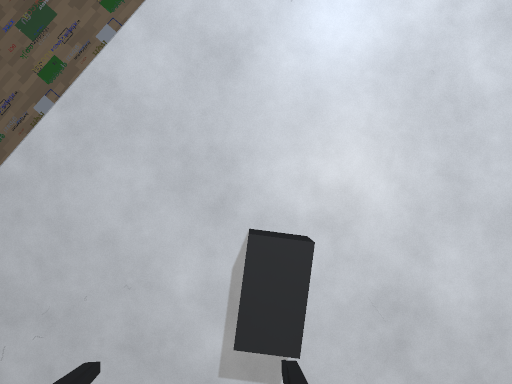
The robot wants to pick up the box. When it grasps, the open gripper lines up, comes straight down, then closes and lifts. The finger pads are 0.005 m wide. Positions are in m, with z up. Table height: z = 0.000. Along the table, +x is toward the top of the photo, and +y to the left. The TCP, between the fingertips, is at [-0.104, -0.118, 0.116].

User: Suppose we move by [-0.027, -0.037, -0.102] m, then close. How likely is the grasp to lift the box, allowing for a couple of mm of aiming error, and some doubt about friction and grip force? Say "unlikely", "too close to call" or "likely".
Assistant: likely

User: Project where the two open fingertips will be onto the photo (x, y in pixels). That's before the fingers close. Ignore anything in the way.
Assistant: [215, 334] and [323, 333]

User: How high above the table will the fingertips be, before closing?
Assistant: 0.014 m

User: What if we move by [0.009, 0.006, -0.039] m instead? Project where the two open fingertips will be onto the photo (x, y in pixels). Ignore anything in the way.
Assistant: [121, 315] and [265, 314]

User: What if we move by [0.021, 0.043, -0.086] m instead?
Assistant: [91, 272] and [206, 271]

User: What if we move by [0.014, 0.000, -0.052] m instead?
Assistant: [140, 297] and [274, 296]

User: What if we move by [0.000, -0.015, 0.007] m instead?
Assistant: [129, 375] and [318, 373]

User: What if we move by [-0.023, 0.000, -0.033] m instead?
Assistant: [128, 380] and [276, 379]

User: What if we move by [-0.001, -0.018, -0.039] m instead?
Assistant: [165, 333] and [308, 332]
